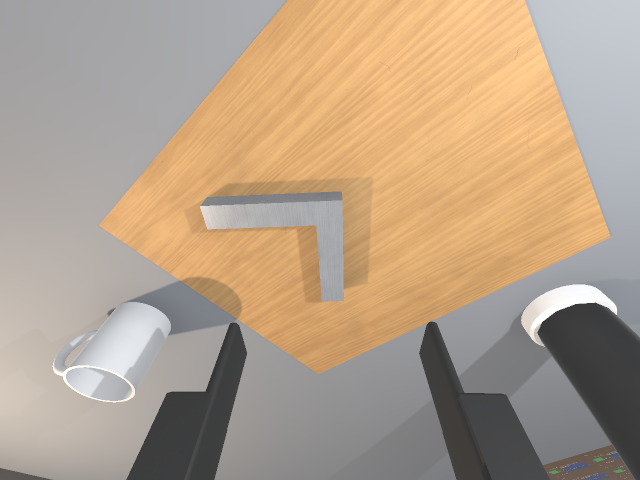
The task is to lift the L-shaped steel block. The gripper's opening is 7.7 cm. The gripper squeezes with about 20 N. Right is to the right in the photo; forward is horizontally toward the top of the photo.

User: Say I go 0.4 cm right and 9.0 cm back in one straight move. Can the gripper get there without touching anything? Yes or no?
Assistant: Yes
